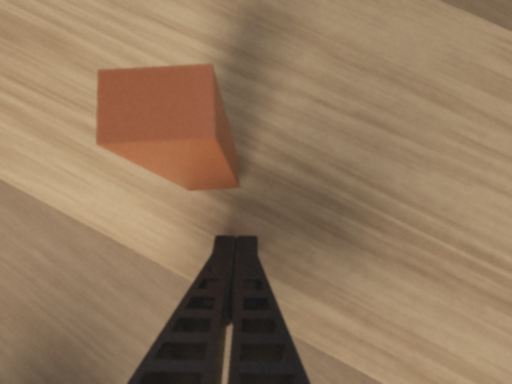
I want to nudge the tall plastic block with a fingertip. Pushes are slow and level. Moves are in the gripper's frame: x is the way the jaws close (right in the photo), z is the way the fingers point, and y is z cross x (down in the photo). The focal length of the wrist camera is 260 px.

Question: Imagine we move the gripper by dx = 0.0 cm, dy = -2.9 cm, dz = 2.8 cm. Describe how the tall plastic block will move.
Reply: It slides, and turns counterclockwise by about 45° (seen from above).

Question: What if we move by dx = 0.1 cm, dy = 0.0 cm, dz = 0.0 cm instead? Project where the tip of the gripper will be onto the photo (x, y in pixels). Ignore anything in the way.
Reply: (238, 245)

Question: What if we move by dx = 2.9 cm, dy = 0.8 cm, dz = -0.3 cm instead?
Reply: (293, 261)
